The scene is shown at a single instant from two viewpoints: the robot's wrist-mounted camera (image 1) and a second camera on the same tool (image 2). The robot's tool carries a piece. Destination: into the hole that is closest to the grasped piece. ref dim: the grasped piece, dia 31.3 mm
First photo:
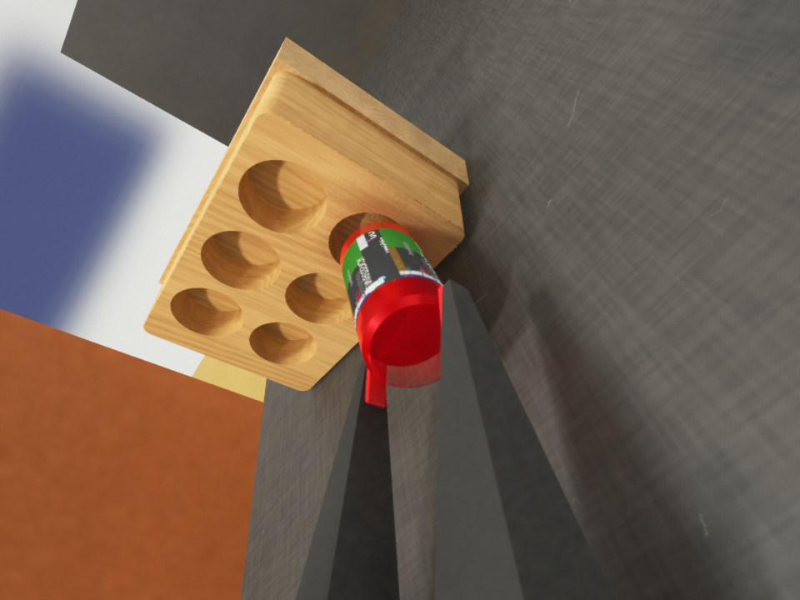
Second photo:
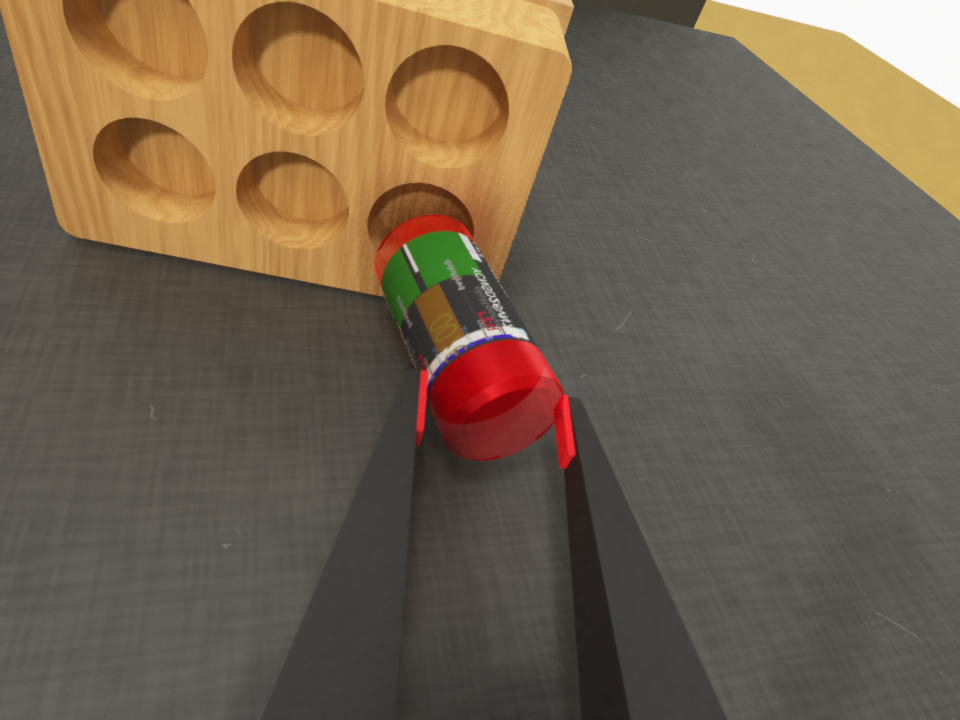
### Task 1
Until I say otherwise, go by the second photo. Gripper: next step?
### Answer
Swing the piece's tail end 22° left, pivoting on its leading end. Move the piece 1.4 mm left and 4.0 mm to the near side. Then guide it straight in.
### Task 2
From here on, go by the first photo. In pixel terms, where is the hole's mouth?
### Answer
x=369, y=245
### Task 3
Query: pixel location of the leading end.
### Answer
x=378, y=257
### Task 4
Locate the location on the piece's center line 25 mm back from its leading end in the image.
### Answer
x=390, y=283
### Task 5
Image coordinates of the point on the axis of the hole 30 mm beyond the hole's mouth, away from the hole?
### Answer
x=365, y=298
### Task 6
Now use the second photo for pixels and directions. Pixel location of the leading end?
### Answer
x=422, y=254
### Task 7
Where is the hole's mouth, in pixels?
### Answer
x=420, y=230
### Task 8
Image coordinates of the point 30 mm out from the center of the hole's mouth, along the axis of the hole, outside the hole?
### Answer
x=413, y=292
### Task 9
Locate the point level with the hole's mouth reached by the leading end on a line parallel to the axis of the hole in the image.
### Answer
x=423, y=242
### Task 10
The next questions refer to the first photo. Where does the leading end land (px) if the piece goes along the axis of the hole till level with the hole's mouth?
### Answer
x=379, y=247
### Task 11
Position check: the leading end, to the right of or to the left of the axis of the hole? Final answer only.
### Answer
Right
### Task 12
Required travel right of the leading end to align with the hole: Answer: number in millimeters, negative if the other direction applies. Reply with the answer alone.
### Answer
-4.2
